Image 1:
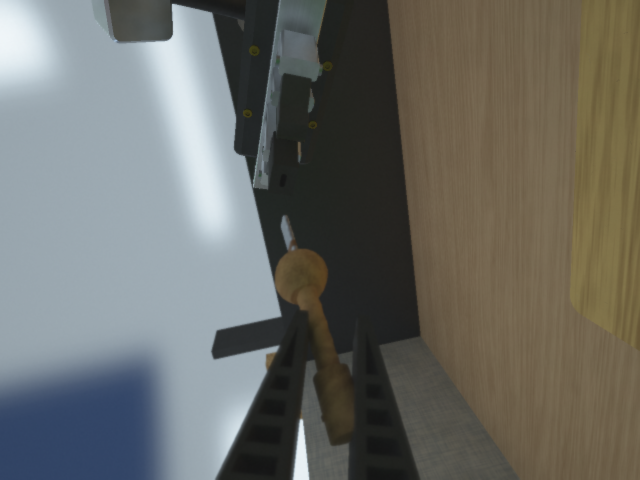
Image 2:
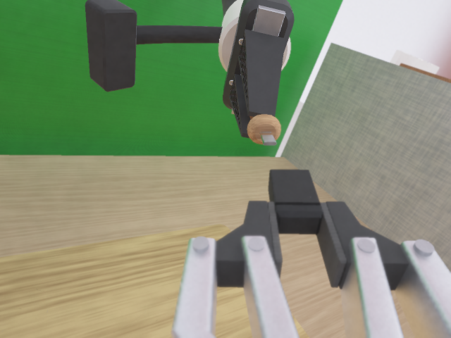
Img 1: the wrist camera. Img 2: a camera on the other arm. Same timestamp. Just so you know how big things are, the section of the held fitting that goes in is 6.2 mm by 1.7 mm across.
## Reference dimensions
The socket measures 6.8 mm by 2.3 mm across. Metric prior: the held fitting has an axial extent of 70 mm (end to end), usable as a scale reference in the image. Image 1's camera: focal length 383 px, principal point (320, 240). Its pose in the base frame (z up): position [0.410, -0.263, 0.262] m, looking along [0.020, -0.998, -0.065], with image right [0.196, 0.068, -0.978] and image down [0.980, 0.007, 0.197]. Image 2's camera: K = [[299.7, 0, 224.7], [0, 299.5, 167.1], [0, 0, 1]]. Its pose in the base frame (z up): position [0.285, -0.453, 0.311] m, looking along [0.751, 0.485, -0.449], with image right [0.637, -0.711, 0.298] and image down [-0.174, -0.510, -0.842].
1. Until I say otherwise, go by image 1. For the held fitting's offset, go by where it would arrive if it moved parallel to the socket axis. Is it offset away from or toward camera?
Toward
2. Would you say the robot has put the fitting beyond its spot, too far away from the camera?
No
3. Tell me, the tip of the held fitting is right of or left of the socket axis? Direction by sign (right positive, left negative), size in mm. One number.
+0.3
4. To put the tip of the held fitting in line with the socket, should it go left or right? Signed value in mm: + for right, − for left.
-0.3
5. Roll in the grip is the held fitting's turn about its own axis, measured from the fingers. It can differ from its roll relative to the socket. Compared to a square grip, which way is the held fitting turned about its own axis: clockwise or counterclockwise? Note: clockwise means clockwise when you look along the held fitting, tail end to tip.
Clockwise
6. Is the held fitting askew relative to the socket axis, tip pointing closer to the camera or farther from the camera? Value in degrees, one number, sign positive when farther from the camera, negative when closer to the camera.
0
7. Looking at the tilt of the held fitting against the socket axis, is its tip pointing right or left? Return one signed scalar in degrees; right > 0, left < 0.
-12
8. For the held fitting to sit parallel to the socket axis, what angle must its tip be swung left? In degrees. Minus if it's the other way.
-12
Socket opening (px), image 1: (283, 180)
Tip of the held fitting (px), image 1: (284, 221)
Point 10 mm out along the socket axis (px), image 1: (283, 197)
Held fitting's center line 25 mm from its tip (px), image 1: (301, 279)
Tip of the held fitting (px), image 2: (269, 143)
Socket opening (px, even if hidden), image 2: (288, 180)
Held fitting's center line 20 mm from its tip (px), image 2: (264, 131)
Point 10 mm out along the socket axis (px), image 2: (284, 165)
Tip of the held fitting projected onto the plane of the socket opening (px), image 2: (276, 179)
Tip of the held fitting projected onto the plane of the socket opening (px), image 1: (283, 171)
